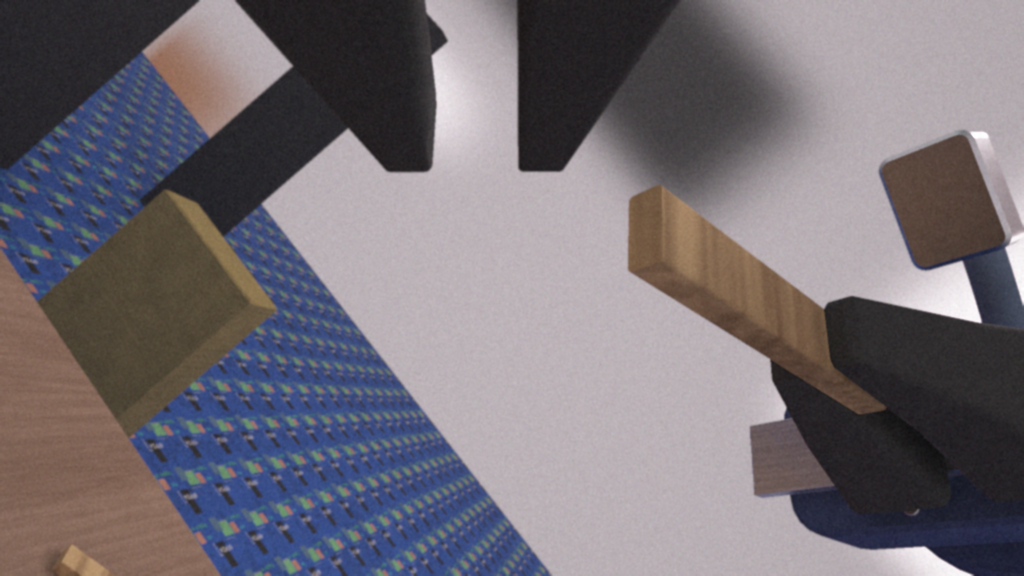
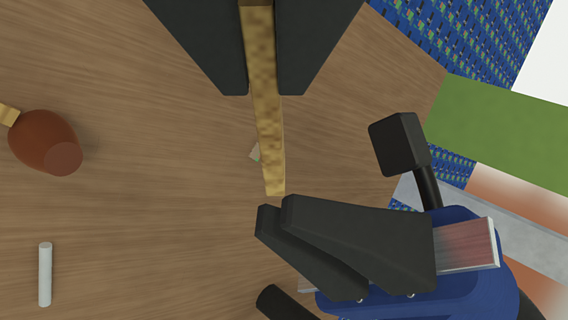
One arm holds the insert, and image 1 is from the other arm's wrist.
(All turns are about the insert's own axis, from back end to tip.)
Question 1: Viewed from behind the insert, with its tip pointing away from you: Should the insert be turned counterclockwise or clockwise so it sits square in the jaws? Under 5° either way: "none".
none
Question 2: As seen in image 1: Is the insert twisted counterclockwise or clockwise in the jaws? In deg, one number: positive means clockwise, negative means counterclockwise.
0
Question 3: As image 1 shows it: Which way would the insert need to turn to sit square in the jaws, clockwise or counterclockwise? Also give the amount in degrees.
0°
